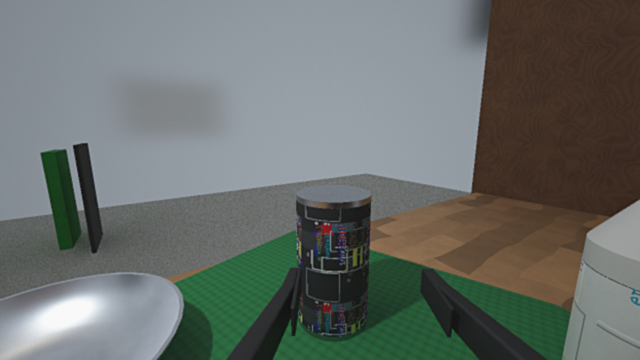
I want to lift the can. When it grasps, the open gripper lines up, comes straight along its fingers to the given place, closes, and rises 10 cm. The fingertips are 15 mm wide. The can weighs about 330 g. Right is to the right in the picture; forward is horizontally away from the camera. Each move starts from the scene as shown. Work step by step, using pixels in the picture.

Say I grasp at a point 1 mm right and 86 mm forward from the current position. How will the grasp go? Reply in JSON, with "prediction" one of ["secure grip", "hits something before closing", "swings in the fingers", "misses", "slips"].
Open fingertips: [309, 225] and [385, 225]
Their height above the table: 92 mm
Way in: a finger hits the can at [307, 227].
Answer: {"prediction": "hits something before closing"}

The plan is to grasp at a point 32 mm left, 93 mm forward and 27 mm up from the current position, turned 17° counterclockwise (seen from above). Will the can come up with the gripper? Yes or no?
Open fingertips: [272, 197] and [345, 191]
Their height above the table: 119 mm
Way in: a finger hits the can at [363, 210].
Answer: No

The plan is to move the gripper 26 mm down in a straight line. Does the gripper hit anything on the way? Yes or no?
Path of the gripper's tip: [360, 279] to [359, 319]
Height above the table: 92 mm to 66 mm
Nothing is in the way.
Answer: No
